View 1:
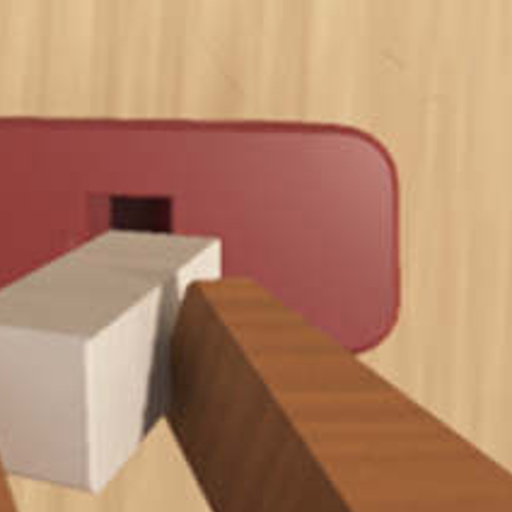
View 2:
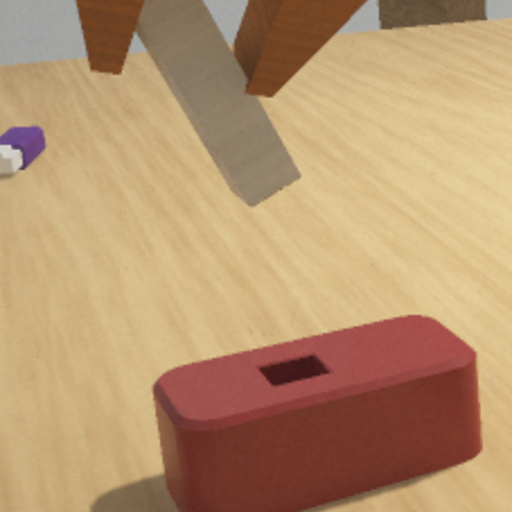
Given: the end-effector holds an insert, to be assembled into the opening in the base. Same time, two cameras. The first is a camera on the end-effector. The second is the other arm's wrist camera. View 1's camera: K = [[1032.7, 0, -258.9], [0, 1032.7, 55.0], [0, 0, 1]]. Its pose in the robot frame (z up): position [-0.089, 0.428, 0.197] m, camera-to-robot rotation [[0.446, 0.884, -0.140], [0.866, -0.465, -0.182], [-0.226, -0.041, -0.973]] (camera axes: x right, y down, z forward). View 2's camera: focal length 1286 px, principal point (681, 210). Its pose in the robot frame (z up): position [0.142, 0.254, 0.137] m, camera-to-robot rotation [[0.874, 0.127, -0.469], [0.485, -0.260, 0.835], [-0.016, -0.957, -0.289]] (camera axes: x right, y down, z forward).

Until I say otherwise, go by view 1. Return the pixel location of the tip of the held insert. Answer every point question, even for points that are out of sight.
(165, 285)
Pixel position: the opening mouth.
(128, 236)
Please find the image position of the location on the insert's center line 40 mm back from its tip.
(47, 380)
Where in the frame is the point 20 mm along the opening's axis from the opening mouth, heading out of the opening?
(148, 255)
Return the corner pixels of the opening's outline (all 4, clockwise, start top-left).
(87, 195), (171, 197), (171, 278), (87, 274)
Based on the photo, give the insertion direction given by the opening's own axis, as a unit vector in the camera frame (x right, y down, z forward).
[0.23, 0.04, 0.97]
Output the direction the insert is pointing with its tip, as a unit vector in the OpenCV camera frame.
[0.59, -0.02, 0.81]
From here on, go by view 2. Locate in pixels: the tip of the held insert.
(267, 185)
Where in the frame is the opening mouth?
(294, 369)
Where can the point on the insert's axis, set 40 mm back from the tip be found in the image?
(169, 16)
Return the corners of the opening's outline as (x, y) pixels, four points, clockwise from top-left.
(257, 366), (313, 353), (331, 372), (273, 385)
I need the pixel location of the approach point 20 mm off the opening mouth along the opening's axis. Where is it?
(284, 282)
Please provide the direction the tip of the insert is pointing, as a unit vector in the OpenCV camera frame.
[0.31, 0.80, 0.52]
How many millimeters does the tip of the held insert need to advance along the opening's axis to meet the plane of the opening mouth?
41.8 mm
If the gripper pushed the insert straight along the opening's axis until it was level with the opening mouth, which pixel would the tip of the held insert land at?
(288, 371)
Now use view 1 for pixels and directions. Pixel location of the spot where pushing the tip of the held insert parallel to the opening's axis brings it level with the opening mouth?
(119, 238)
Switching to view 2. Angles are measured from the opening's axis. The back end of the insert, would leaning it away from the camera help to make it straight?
Yes
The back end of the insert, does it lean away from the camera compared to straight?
No
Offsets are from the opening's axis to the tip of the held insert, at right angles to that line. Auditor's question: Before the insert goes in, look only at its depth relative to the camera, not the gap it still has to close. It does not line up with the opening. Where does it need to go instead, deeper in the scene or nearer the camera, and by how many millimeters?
Deeper in the scene, 0.7 mm
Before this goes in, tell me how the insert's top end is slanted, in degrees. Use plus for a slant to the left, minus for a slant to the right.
+21.1°
